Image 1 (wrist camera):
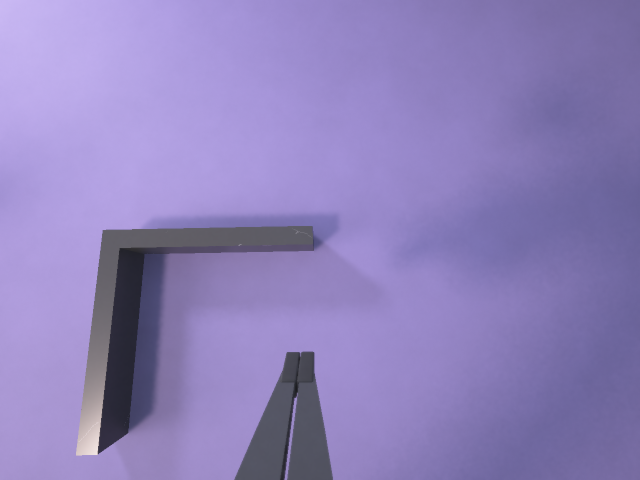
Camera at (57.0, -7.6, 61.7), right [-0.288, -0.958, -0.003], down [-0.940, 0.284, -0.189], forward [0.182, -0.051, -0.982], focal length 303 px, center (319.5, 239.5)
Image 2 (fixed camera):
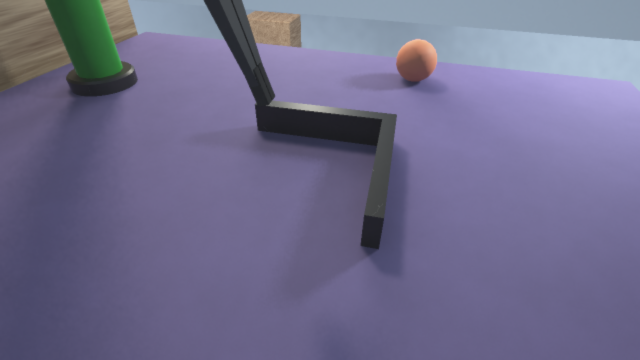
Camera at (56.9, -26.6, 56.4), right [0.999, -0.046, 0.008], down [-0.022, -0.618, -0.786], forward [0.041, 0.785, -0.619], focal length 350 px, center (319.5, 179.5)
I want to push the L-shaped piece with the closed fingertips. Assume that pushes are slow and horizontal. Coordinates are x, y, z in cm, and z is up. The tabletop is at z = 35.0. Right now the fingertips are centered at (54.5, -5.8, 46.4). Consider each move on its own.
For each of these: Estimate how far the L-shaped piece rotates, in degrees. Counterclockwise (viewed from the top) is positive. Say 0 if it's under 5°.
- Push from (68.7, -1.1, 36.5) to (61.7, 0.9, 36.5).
-13
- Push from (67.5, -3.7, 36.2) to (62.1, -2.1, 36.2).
-13
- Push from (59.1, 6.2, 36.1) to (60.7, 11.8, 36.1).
-13
